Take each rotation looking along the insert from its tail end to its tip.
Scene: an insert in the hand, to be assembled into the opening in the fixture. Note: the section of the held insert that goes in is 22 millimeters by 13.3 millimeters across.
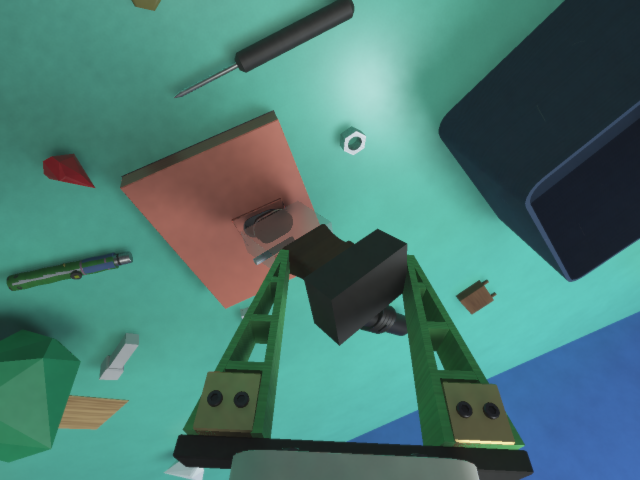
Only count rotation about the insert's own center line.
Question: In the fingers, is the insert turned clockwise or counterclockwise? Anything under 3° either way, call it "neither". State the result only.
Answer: counterclockwise
